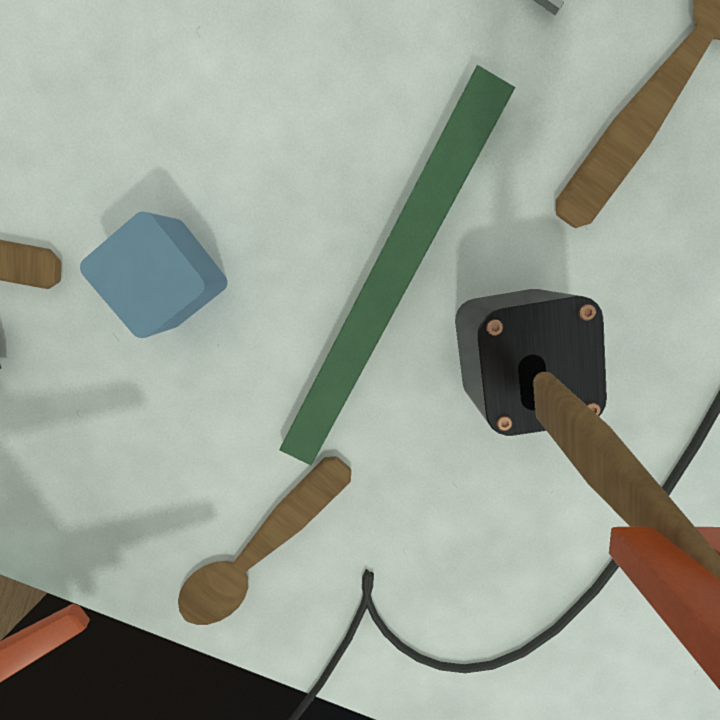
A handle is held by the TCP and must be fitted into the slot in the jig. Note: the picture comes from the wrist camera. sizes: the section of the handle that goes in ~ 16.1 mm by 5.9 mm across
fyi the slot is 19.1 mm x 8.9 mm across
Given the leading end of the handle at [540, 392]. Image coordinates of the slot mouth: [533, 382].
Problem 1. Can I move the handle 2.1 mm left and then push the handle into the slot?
No. That move goes the wrong way. Tilt the handle's rear end 5 degrees up in the image, pivoting on its leading end. Shift the handle 2.1 mm right. Then guide it straight in.

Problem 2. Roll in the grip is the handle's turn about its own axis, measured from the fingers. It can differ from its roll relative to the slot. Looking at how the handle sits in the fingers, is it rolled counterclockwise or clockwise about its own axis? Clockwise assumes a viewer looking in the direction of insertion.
Counterclockwise

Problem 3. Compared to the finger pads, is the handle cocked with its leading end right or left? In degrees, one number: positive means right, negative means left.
3
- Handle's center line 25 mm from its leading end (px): [576, 431]
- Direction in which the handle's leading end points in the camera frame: [0.06, -0.31, 0.95]
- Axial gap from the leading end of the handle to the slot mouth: 11.4 mm
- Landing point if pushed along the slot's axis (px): [526, 381]
